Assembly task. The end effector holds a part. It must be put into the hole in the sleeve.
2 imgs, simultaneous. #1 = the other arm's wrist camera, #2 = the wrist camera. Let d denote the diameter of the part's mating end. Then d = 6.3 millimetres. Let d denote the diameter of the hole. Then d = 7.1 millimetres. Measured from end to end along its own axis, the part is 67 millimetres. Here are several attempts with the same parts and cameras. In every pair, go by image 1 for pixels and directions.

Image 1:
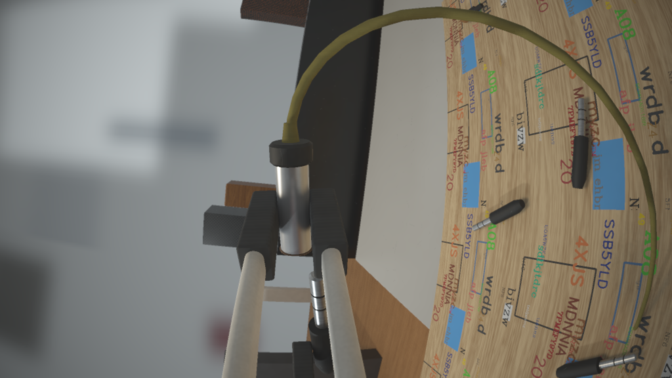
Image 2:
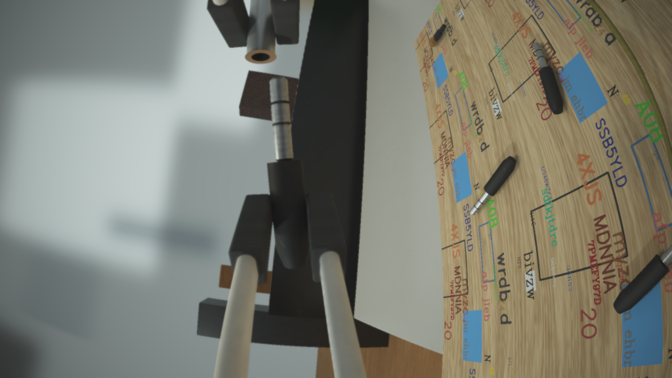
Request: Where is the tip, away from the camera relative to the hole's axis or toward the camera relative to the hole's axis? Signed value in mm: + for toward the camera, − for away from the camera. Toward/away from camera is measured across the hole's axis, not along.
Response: 2.4

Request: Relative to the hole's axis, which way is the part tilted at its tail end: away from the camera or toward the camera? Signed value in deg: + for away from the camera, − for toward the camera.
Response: 6

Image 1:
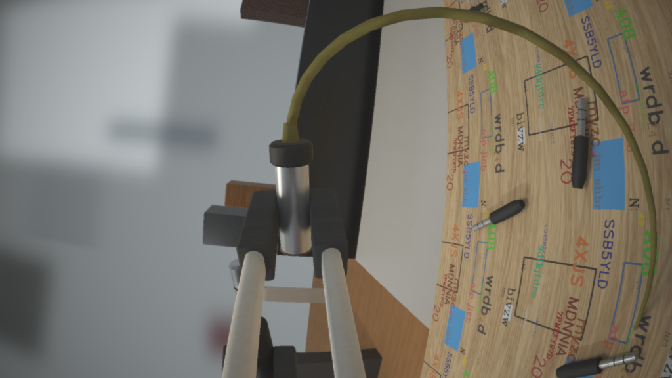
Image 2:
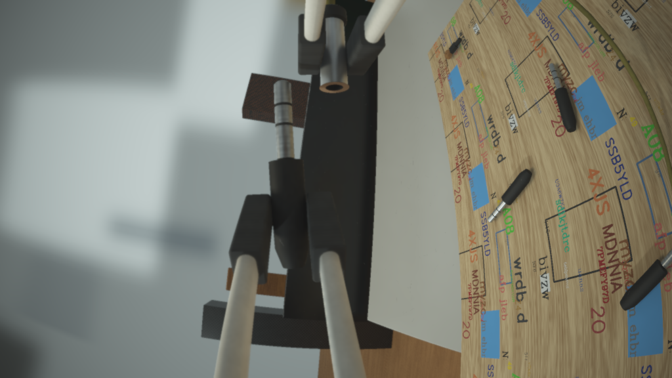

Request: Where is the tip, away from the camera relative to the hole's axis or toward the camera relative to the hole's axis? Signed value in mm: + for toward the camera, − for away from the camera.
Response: 4.7

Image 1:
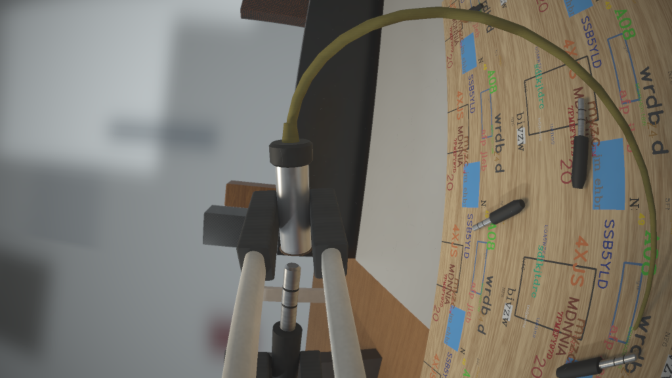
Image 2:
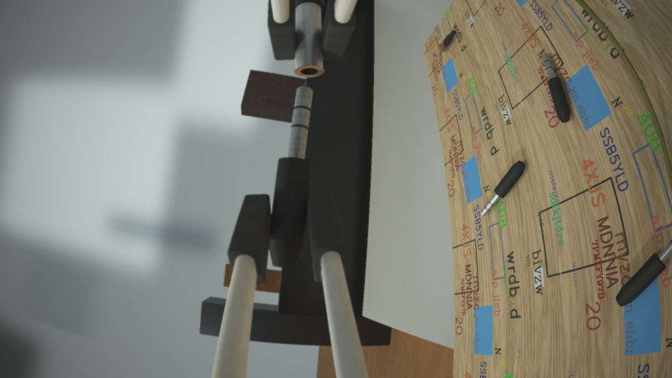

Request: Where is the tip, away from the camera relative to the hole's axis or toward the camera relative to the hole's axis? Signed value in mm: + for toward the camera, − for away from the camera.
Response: 0.0

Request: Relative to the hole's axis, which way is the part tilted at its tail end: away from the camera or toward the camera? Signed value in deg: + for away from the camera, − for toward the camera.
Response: -7

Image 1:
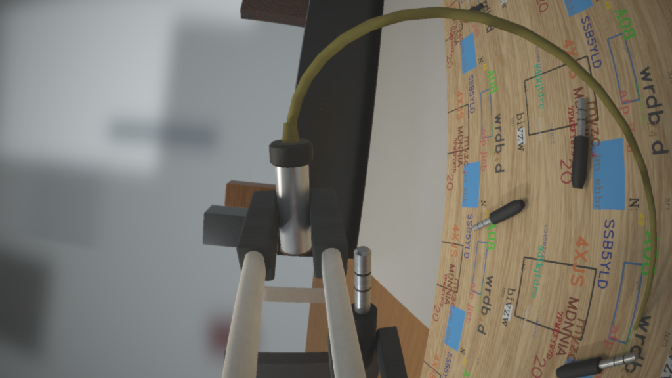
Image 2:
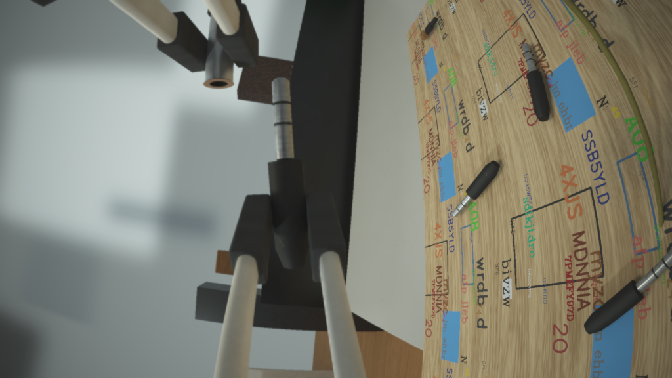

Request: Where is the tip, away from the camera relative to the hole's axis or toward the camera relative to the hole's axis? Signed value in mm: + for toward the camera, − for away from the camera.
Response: 0.4

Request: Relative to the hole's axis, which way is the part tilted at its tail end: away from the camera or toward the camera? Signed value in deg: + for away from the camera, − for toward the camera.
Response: 0
